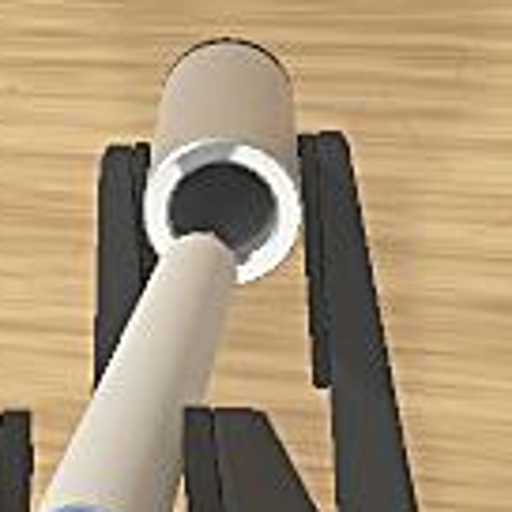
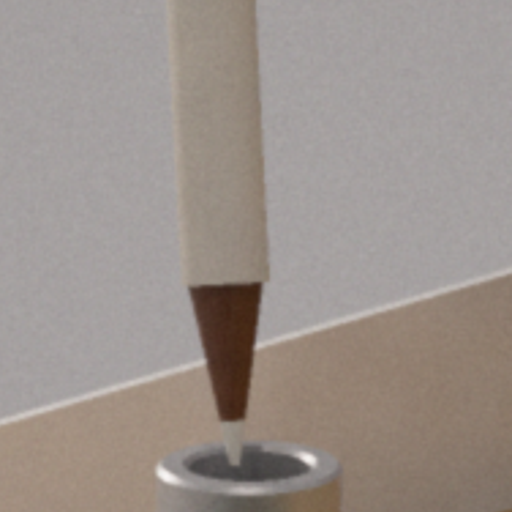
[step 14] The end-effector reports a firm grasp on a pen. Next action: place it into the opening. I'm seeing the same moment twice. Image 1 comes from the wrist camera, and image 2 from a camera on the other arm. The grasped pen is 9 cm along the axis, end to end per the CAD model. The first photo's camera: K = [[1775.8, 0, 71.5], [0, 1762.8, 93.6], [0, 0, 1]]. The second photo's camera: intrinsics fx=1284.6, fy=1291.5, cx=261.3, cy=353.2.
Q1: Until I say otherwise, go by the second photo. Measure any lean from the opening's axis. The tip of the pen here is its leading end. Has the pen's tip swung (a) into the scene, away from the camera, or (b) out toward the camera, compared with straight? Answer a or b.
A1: b
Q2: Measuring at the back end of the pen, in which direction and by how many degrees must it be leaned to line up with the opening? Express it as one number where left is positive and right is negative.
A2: -3°
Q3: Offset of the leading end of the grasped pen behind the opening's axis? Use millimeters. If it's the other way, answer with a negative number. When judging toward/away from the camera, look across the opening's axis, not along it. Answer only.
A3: -2.2
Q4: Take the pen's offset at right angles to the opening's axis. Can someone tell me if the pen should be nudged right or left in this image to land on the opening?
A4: It should be nudged right.
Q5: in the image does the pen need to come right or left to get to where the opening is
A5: right
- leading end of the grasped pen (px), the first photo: [212, 237]
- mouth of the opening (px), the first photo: [222, 214]
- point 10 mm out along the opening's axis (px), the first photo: [221, 250]
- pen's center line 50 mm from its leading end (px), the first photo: [153, 390]
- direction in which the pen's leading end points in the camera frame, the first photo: [0.16, -0.14, 0.98]
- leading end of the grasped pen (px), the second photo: [234, 465]
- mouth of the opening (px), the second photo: [249, 462]
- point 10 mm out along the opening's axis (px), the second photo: [249, 345]
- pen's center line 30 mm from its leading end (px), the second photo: [215, 97]
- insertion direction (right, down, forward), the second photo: [0.00, 0.98, 0.18]
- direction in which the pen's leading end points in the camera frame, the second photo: [0.05, 1.00, 0.04]
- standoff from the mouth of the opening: 0.4 mm
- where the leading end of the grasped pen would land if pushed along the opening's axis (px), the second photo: [234, 469]
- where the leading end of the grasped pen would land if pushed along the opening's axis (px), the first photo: [212, 235]
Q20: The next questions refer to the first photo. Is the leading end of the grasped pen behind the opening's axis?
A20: yes
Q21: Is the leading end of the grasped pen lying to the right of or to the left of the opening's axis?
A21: left
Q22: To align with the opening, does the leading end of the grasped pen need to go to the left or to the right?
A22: right
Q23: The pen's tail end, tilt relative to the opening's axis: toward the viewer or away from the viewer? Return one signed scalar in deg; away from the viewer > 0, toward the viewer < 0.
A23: -8
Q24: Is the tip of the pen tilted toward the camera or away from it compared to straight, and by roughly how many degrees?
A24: Away from the camera, 8°
